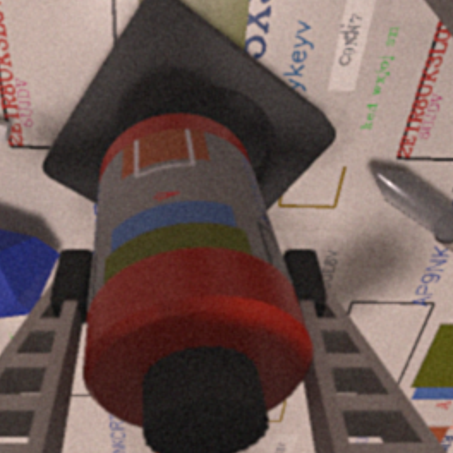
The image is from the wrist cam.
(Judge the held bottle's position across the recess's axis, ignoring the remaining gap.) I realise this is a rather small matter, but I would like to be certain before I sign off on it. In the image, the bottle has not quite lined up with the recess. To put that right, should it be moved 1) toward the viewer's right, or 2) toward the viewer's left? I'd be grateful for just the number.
1

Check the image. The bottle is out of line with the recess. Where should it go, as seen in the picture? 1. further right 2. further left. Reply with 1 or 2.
1

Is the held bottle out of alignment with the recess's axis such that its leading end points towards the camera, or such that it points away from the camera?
Towards

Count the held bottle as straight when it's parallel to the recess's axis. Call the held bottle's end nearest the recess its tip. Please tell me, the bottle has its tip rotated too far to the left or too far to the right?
Too far to the left.

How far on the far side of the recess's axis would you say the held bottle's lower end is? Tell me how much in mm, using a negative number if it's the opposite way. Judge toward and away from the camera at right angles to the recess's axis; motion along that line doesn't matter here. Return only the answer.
-10.8

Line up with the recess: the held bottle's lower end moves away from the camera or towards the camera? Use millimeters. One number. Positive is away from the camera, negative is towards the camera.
10.8

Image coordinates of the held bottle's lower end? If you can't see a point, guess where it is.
(175, 178)

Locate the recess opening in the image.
(205, 156)

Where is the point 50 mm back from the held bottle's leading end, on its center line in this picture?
(188, 284)

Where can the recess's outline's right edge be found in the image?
(272, 151)

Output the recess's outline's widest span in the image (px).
134 px

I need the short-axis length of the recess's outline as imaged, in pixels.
120 px

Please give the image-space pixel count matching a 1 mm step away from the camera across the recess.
2.1

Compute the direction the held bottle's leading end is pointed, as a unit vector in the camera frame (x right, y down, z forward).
[-0.09, -0.63, 0.77]

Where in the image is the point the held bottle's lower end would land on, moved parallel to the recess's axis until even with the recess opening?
(175, 134)
